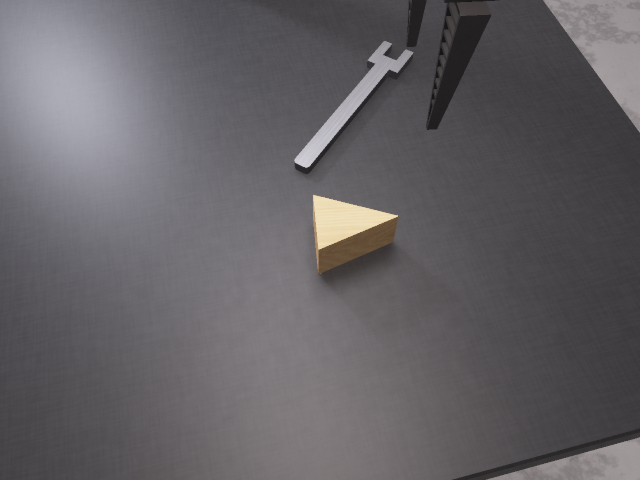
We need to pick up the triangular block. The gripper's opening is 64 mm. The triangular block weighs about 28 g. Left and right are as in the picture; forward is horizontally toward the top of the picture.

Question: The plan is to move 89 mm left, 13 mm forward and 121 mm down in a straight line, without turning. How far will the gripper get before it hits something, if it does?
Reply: All the way
